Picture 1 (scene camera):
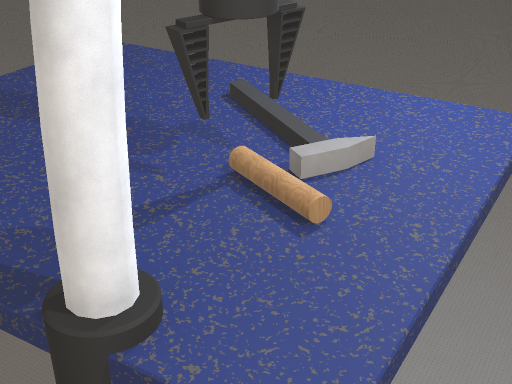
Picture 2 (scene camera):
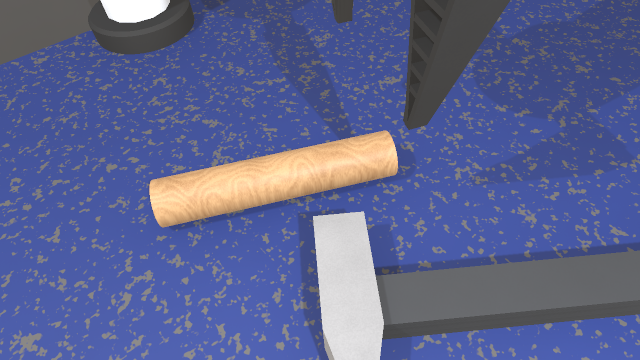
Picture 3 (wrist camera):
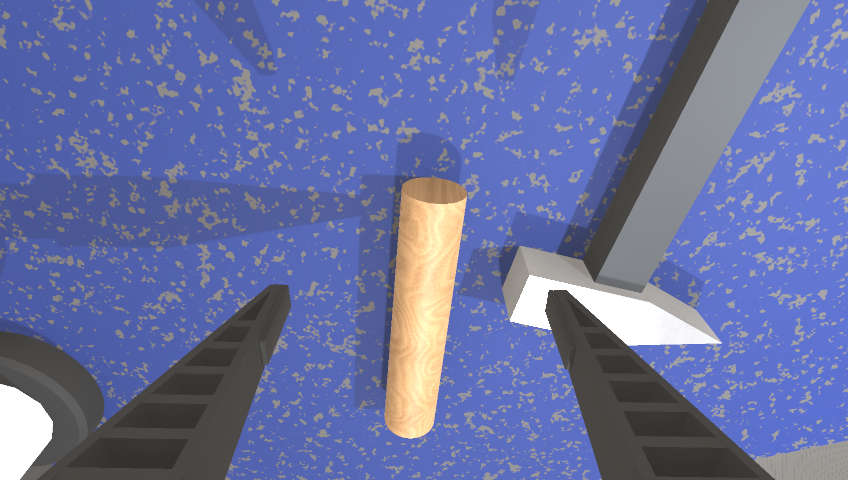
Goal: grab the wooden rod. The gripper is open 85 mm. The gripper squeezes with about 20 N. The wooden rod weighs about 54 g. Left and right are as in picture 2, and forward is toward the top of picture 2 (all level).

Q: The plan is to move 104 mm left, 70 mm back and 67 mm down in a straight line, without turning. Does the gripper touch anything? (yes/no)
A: yes
